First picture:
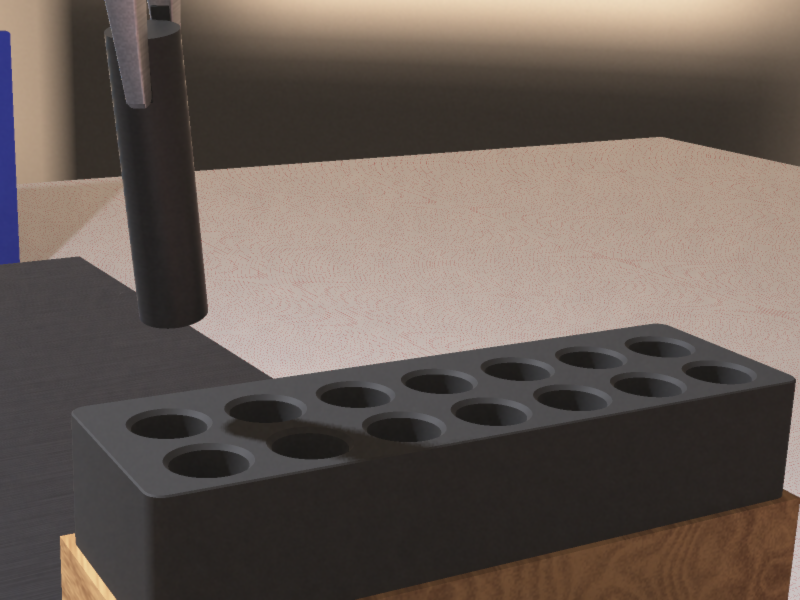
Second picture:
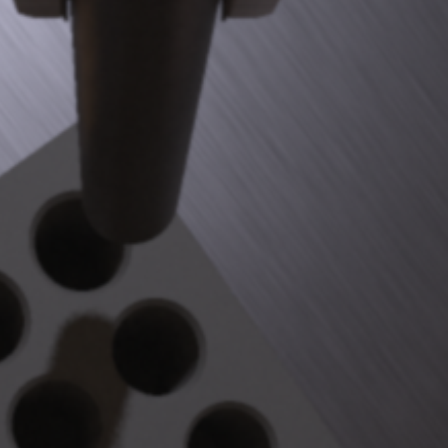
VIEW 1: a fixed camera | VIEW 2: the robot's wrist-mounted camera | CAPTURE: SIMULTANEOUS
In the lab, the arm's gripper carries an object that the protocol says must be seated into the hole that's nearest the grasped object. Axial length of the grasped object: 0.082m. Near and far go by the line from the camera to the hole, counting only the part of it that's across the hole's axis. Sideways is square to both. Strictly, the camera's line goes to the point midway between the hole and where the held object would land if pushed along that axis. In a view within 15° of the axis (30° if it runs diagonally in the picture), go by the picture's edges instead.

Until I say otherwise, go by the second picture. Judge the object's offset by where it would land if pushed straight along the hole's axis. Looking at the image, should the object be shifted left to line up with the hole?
Yes

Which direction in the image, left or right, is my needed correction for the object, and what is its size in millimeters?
Left, 4.2 mm

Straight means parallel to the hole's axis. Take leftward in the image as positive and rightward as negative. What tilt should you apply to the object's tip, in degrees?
10.6°

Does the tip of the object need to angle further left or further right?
Further left

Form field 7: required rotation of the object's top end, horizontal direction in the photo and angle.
Right, 10.6°
